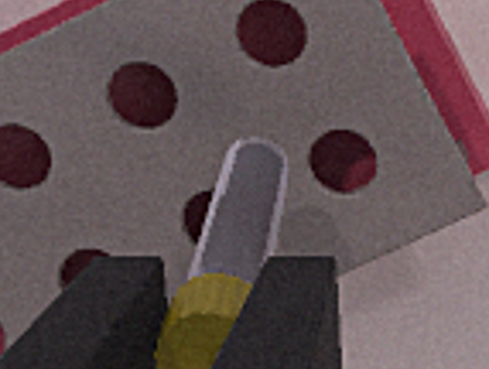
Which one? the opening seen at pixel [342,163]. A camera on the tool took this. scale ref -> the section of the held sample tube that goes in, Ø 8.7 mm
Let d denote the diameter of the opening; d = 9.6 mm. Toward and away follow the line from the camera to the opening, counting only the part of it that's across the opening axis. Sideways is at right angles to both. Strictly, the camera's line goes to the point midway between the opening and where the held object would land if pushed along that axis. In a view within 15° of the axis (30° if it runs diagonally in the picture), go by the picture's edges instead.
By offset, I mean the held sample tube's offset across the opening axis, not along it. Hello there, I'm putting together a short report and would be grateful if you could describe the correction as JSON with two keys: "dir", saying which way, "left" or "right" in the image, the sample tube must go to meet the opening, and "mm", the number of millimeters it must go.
{"dir": "right", "mm": 9.9}
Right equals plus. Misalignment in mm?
-9.9 mm
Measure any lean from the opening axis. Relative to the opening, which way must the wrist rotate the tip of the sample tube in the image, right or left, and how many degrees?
Right, 6 degrees
